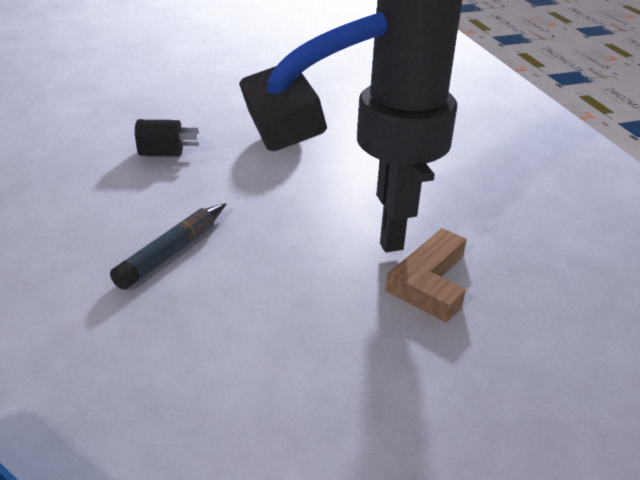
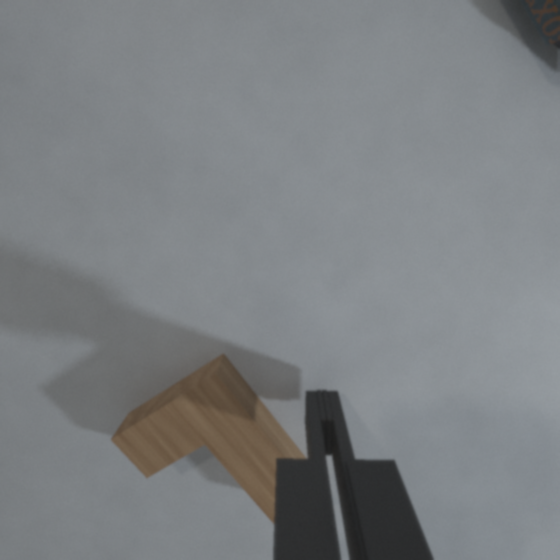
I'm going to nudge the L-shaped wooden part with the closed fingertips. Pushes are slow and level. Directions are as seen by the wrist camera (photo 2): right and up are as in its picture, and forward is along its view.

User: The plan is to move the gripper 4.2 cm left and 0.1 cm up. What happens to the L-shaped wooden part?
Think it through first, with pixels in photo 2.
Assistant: The push goes from [321, 405] to [221, 402].
In photo 2, it goes mostly left.
The center of mass is at [228, 439].
The push's line passes above the center of mass.
Pushing left, above the center of mass, turns it counterclockwise.
Answer: It slides, and turns counterclockwise by about 20° (seen from above).

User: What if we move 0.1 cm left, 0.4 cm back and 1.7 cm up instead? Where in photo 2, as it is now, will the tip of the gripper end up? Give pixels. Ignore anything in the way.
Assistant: [318, 367]
